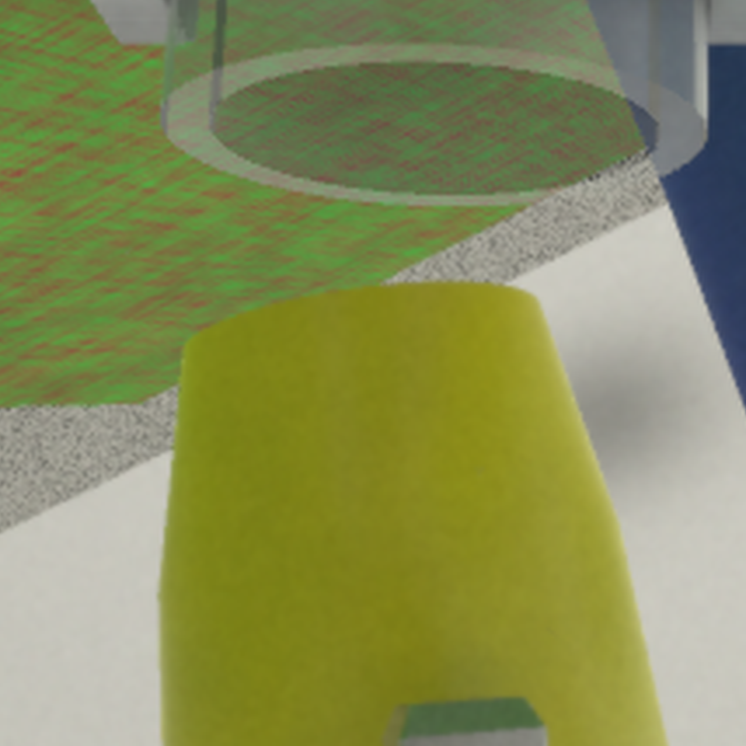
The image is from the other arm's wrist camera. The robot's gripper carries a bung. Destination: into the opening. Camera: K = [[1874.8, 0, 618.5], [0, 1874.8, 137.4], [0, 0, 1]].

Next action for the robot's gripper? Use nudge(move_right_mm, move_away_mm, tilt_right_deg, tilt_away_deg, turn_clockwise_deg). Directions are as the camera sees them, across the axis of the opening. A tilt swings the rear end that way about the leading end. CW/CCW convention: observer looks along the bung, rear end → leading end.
nudge(5.0, -5.6, -9, 2, 0)
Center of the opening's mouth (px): (437, 136)
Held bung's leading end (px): (364, 331)
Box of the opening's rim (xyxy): [209, 62, 659, 194]
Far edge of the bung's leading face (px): (366, 369)
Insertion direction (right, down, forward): [0.00, -0.96, 0.29]
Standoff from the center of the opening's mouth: 0.014 m
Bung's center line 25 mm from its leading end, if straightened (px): (350, 672)
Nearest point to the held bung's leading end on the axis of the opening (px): (431, 318)
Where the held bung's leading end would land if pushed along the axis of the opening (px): (371, 154)
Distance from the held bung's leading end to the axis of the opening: 0.007 m
